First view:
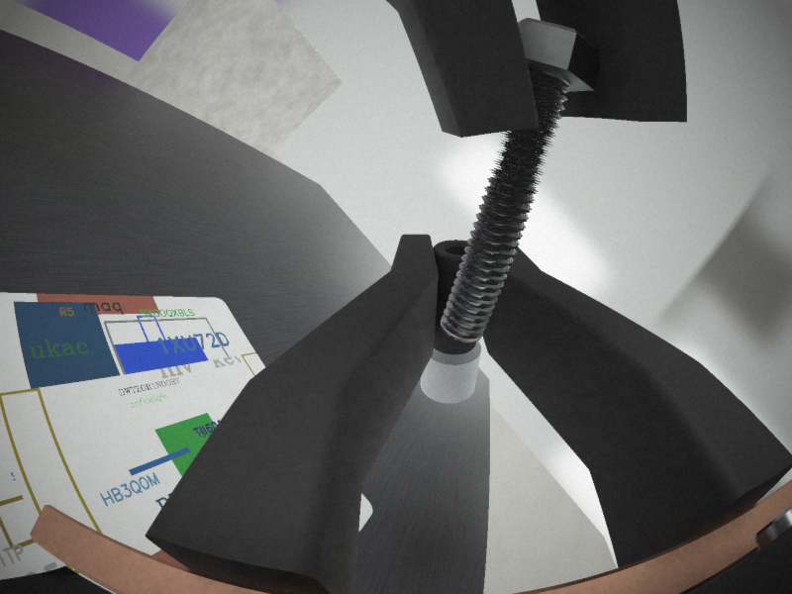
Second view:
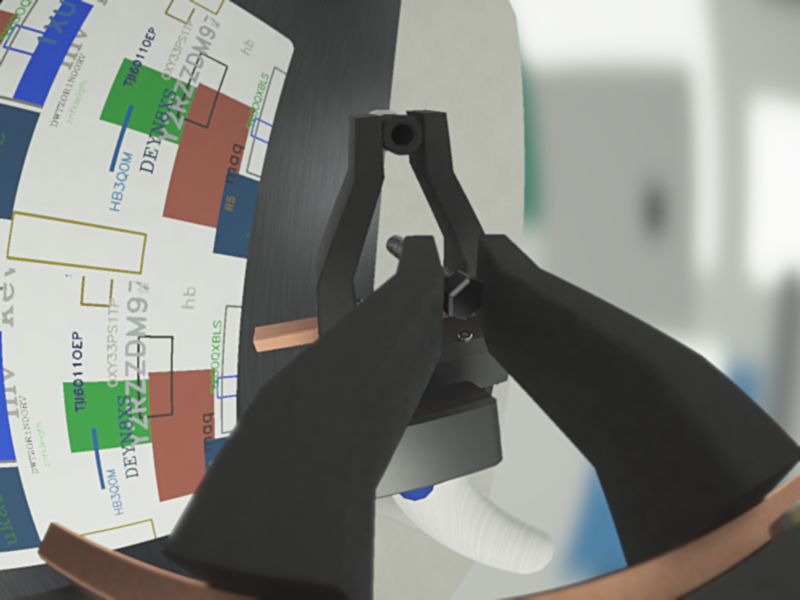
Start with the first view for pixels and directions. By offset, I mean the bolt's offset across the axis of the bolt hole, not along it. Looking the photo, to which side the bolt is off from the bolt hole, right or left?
Right
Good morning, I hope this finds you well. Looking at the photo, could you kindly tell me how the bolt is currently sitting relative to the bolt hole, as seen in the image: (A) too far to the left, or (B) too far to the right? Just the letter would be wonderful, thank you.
B
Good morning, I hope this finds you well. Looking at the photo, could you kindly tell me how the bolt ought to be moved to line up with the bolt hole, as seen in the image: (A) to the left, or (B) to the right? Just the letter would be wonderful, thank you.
A
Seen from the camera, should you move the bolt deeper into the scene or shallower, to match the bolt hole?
Deeper
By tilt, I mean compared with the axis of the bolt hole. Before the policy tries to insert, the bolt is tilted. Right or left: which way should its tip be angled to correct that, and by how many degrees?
Right, 13.2 degrees
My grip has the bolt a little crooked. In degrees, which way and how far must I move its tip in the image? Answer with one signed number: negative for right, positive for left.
-13.2°
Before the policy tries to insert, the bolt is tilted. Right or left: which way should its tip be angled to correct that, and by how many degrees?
Right, 13.2 degrees
